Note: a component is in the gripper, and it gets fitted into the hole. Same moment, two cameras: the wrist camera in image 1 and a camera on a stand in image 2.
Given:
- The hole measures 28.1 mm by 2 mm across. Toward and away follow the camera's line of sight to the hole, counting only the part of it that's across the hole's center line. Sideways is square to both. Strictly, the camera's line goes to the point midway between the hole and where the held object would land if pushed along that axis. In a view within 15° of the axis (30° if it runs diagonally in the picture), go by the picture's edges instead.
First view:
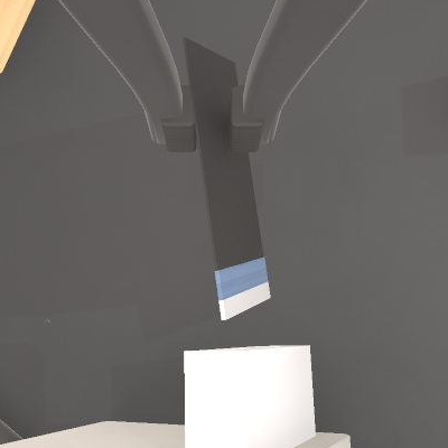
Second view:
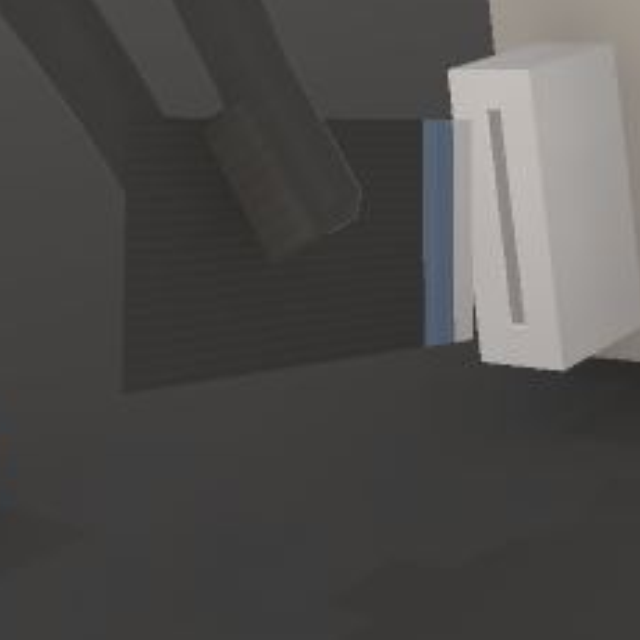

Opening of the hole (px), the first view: (254, 347)
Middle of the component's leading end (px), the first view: (248, 308)
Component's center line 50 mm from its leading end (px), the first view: (216, 90)
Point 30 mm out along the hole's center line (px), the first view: (248, 214)
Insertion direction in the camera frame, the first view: [0.02, 0.97, -0.26]
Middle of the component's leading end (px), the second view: (468, 228)
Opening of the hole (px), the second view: (504, 218)
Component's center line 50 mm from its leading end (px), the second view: (191, 249)
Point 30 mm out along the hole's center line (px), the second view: (358, 281)
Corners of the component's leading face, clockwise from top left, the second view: (464, 121), (471, 121), (473, 337), (466, 337)
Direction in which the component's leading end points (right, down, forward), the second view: [0.60, 0.11, 0.79]
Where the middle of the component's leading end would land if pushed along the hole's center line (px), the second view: (507, 212)
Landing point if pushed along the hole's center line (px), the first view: (249, 348)
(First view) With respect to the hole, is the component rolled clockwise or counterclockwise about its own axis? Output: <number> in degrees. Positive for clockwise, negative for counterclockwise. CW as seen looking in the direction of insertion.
-1
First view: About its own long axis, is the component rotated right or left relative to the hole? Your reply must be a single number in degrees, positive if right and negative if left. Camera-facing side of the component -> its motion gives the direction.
+1
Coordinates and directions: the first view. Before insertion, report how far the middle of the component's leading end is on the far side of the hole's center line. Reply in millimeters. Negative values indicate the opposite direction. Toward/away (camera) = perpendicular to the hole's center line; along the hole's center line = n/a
-0.5
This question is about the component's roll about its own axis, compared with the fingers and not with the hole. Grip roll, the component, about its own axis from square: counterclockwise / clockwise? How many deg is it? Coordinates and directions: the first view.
Clockwise, 25 degrees
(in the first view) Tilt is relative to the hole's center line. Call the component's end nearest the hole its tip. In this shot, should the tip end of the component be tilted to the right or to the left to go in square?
It should be tilted to the left.
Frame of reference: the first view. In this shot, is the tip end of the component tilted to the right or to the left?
It's tilted to the right.
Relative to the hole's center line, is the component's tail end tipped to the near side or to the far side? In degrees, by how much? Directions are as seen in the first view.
Near side, 10 degrees
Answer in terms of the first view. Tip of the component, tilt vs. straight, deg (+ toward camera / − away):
-10°
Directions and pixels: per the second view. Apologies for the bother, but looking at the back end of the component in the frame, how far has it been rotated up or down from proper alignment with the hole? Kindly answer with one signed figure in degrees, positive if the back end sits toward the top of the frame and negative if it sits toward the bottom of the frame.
+11°
